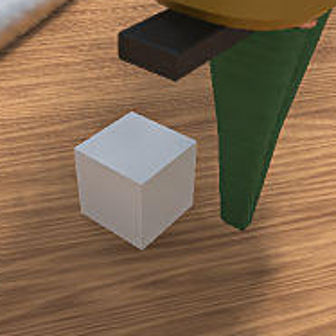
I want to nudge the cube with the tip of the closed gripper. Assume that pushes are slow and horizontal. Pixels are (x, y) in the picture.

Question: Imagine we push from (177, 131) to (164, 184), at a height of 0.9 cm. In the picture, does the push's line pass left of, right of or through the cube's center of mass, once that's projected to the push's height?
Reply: Right of it

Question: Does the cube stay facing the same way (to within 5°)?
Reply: No
